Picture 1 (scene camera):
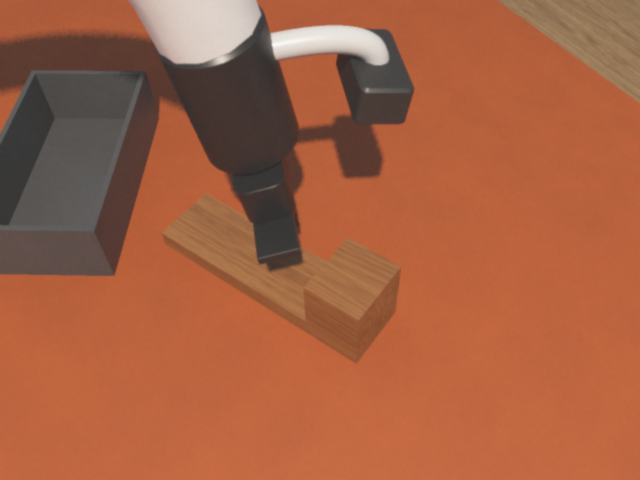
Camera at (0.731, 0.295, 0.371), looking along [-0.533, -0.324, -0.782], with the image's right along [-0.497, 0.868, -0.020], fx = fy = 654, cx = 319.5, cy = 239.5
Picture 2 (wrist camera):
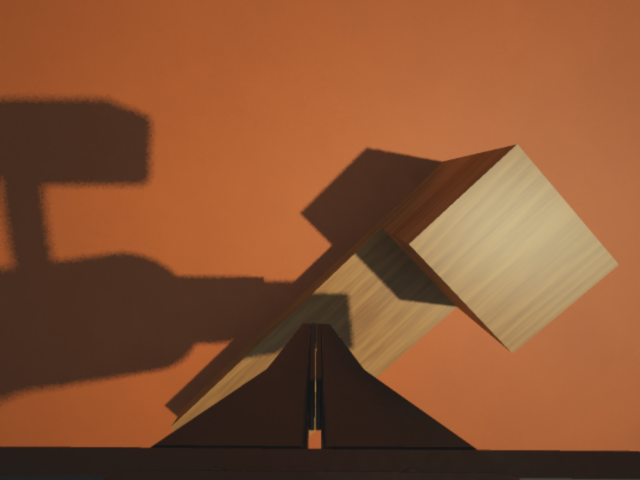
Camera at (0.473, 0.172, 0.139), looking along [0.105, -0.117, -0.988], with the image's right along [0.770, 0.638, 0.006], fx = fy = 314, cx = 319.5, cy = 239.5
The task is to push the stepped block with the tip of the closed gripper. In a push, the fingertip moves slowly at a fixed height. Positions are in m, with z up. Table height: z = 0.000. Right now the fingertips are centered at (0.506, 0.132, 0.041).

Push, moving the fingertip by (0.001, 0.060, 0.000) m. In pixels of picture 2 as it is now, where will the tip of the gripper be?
(440, 207)

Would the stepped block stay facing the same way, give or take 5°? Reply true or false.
false

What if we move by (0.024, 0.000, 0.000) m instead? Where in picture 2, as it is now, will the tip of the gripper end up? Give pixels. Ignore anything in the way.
(369, 386)

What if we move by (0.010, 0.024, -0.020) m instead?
(374, 292)

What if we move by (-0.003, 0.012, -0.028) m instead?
(328, 288)

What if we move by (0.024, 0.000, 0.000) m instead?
(371, 387)
